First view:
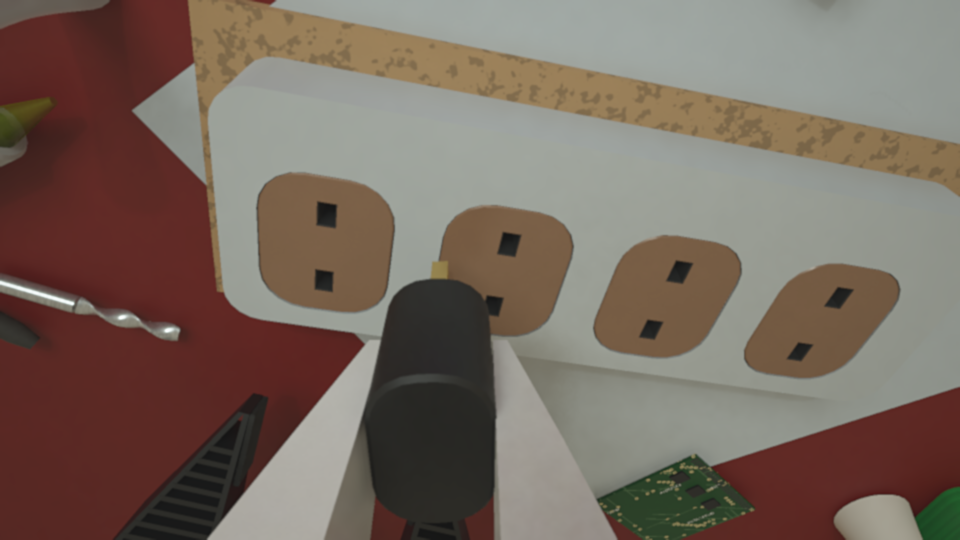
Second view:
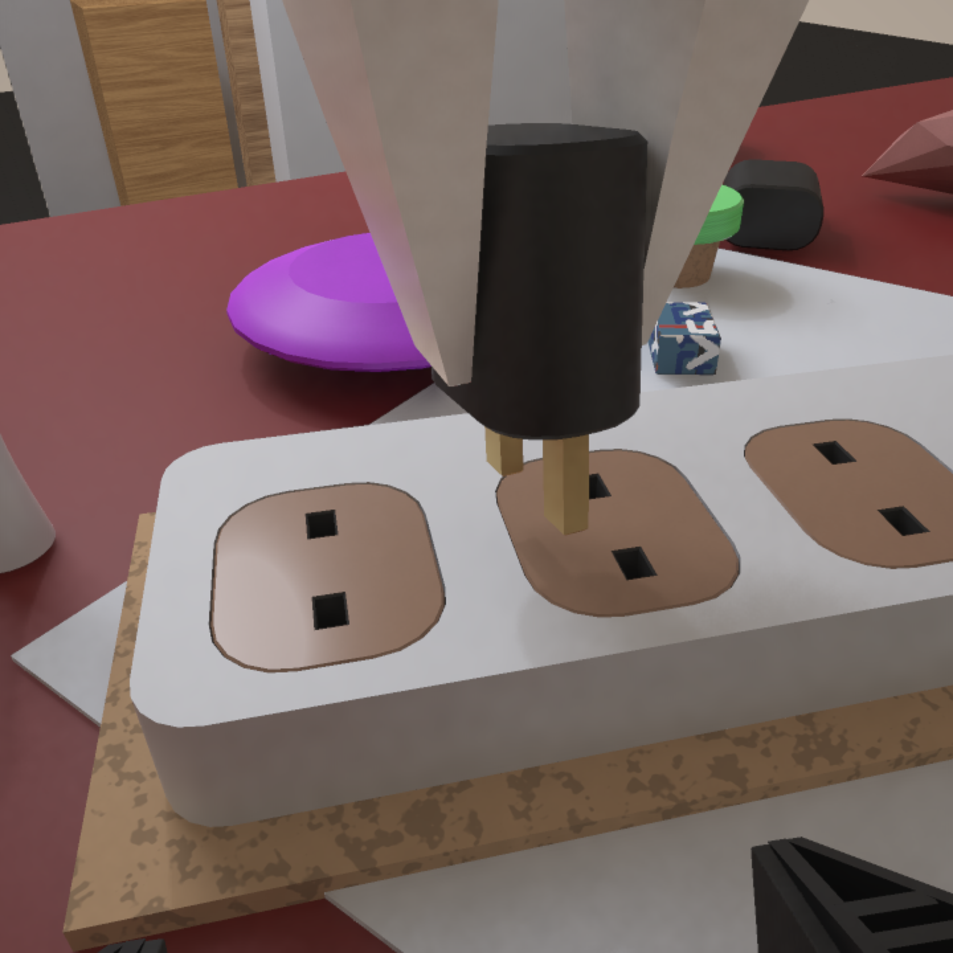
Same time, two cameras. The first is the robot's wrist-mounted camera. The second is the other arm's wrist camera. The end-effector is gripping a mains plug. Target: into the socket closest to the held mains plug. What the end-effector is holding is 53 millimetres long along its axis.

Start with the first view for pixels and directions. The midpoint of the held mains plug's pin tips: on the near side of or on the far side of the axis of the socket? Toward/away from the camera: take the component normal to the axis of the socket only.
far side
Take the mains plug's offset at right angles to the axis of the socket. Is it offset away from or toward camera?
Away
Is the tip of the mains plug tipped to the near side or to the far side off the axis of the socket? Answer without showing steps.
far side
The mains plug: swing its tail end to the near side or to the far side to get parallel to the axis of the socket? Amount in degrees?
far side, 9°
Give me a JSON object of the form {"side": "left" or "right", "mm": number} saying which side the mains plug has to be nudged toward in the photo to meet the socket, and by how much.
{"side": "right", "mm": 15.9}
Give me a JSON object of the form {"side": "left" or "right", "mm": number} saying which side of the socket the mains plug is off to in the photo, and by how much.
{"side": "left", "mm": 15.9}
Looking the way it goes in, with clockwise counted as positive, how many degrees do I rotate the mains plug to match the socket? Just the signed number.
+11
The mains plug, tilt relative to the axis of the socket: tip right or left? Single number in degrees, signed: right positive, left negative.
-1
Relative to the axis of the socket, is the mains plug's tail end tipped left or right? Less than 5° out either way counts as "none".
none
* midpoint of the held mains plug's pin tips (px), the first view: (441, 307)
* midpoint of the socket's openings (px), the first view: (500, 276)
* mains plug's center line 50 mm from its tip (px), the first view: (433, 444)
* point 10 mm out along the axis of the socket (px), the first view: (501, 299)
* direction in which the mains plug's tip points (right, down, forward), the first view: [-0.03, -0.46, 0.89]
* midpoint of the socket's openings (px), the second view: (611, 522)
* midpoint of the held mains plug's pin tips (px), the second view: (533, 494)
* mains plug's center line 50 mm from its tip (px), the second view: (524, 159)
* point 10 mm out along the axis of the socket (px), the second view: (615, 474)
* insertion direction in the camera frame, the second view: [0.01, 0.83, 0.56]
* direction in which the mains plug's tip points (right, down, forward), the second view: [0.05, 0.90, 0.43]
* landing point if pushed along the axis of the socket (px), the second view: (532, 552)
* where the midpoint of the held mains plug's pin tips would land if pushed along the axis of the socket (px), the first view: (444, 281)
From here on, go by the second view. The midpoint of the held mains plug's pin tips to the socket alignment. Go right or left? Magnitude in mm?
right, 13.0 mm
